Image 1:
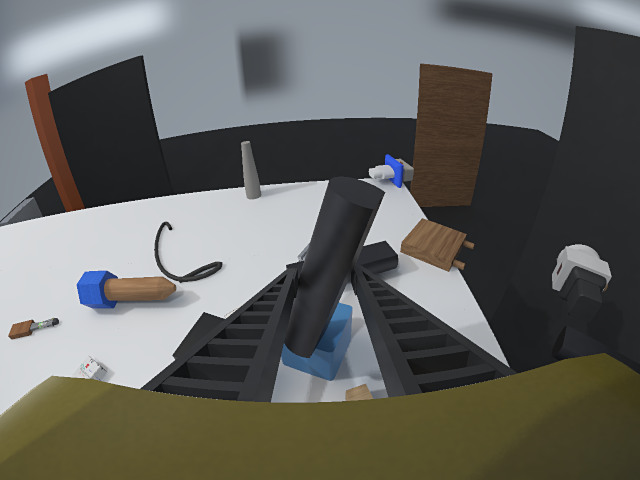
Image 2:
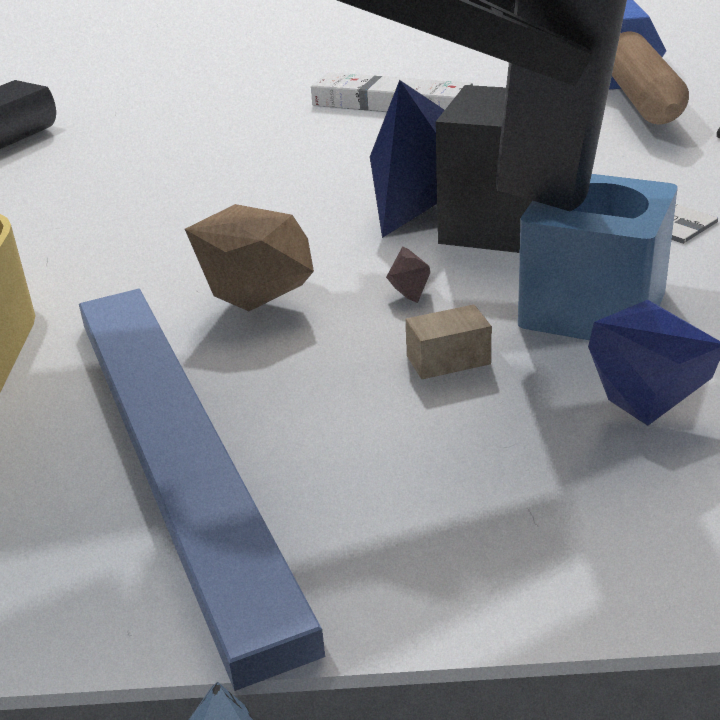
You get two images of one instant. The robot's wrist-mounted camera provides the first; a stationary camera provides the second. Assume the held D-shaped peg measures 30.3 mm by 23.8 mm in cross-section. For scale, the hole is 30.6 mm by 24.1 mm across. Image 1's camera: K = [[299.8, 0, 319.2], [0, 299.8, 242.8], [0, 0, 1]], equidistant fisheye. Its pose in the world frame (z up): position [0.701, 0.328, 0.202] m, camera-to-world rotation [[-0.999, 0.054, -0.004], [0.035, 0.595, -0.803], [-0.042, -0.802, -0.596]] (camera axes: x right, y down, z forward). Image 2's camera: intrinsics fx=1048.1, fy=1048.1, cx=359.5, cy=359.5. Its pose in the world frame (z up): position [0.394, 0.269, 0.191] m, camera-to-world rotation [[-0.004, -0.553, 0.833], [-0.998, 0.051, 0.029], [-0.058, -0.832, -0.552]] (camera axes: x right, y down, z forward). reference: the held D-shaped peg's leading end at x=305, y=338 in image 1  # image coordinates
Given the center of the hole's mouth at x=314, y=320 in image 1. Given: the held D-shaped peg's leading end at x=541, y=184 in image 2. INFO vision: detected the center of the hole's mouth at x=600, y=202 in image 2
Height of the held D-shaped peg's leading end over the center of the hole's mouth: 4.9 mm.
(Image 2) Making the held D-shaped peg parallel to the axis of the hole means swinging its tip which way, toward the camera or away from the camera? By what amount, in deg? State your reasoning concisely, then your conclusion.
If it were straight, the held D-shaped peg would be seen about 66° from end-on
It's seen about 49° from end-on
Its top leans 66 - 49 = 17° toward the camera, so its tip points away from the camera
Answer: Toward, 17°
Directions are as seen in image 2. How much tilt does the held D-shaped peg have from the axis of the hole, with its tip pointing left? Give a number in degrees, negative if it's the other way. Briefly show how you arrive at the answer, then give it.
Tip at x=541, y=184
50 mm back along its center line: x=562, y=54
If it were straight, that would be at x=548, y=31
The difference has a component of 16.1 px right
At about 3.42 px/mm, that's 16.1 / 3.42 = 4.7 mm
Its top leans asin(4.7 / 50) = 5° that way, so its tip points left
Answer: 5
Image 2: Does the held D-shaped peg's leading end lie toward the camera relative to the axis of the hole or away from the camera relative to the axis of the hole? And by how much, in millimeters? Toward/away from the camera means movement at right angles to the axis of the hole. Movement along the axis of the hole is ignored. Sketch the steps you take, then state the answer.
Image 2: tip at x=541, y=184, hole at x=600, y=202
Image 1: tip at x=305, y=338, hole at x=314, y=320
Let g be the gap along the axis, d the offset away from image 2's camera, and s the offset to the right in image 2
s ≈ -19.2 mm
In image 2 it looks 5.0 mm out along the axis: 0.91 g + 0.42 d + 0.01 s = 5.0
In image 1 it looks -6.5 mm across the axis (right is positive): -0.97 d + 0.23 s = -6.5
Solving: g = 4.7 mm, d = 2.1 mm
Answer: Away, 2.1 mm
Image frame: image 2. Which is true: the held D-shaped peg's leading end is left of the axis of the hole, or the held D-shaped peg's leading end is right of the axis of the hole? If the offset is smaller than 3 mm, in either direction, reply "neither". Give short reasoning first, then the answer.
Tip at x=541, y=184, hole at x=600, y=202
Gap along the axis ≈ 4.9 mm
Pushed straight in, it lands at x=541, y=197
Its miss has a component of 59.5 px left
Scale that way ≈ 3.09 px/mm
Offset = 59.5 / 3.09 = 19.3 mm
Answer: Left
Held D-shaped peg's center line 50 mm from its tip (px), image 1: x=328, y=281
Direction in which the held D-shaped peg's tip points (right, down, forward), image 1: [-0.26, 0.80, 0.54]
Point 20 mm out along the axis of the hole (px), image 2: x=604, y=144
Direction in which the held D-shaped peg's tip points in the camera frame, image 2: [0.02, 0.63, 0.78]
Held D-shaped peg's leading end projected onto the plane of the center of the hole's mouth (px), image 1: x=306, y=342
